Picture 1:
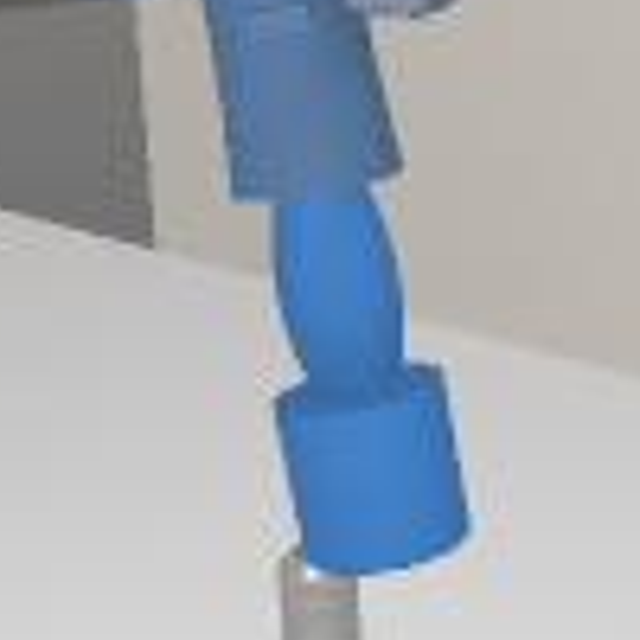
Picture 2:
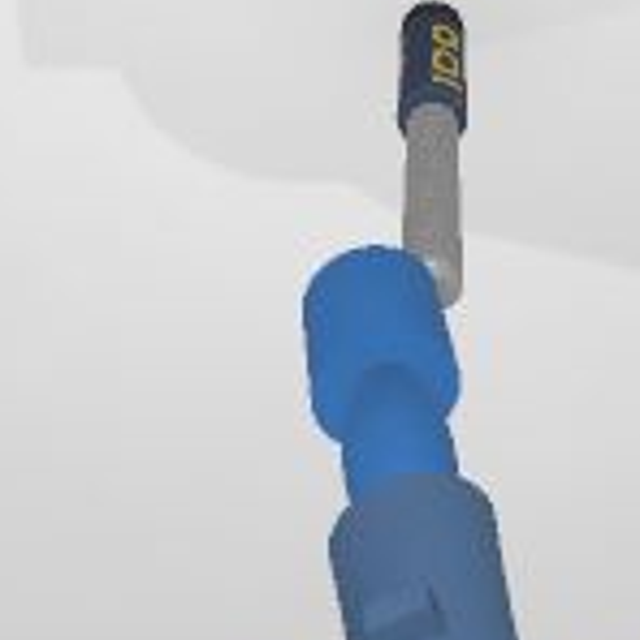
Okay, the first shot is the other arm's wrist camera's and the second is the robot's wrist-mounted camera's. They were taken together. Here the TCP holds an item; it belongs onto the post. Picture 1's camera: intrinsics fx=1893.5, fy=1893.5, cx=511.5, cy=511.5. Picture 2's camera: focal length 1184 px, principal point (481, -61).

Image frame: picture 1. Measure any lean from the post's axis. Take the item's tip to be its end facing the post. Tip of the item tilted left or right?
Right
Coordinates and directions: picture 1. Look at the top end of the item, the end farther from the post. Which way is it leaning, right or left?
Left
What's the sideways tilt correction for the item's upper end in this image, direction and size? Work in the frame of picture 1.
Right, 8°
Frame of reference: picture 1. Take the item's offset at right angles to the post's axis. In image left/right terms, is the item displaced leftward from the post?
No
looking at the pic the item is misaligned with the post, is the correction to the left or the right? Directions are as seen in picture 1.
to the left
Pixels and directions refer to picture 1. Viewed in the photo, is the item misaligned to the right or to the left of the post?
Right
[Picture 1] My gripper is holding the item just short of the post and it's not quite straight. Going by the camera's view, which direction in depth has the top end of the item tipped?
Away from the camera
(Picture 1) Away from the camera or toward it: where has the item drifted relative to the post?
Toward it
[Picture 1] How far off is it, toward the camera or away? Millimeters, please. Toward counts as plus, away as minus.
+2.7 mm
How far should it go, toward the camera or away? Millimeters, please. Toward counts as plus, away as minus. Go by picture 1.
-2.7 mm
